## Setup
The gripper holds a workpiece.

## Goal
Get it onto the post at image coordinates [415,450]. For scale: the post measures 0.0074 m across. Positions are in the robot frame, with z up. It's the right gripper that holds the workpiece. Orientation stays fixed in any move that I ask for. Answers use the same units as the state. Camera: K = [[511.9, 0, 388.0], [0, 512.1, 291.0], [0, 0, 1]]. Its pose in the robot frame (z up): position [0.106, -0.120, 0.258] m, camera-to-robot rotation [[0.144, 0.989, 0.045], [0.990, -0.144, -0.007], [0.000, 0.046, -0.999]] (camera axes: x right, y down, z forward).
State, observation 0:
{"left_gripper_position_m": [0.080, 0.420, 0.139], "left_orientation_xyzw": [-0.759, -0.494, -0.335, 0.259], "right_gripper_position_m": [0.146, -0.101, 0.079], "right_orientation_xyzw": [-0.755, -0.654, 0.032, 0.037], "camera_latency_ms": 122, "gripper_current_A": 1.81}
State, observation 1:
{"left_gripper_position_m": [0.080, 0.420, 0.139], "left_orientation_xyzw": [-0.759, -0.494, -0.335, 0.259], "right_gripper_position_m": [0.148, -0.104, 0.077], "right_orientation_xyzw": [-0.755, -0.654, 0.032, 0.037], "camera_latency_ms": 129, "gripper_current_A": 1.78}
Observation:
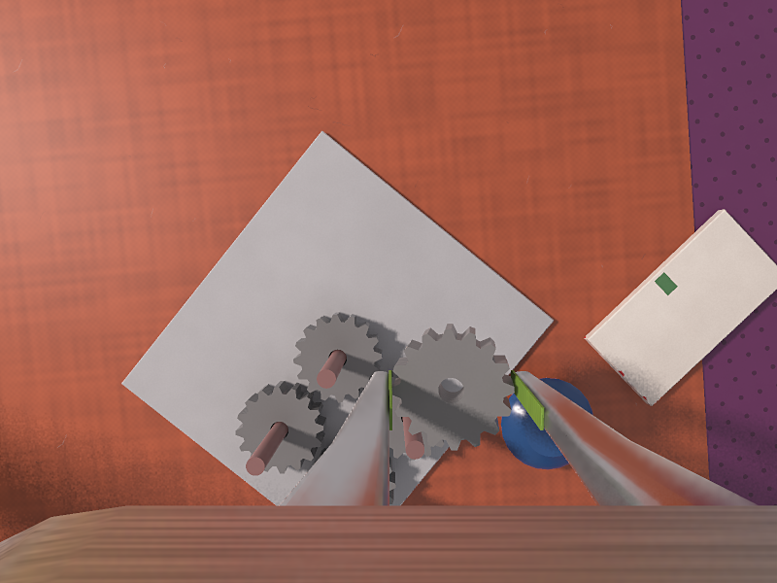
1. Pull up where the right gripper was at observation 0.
[0.146, -0.101, 0.079]
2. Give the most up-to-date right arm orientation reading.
[-0.755, -0.654, 0.032, 0.037]
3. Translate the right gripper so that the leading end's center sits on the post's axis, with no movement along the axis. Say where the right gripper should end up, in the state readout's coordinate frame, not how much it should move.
[0.176, -0.121, 0.077]
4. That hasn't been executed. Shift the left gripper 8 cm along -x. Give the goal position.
[0.000, 0.420, 0.139]
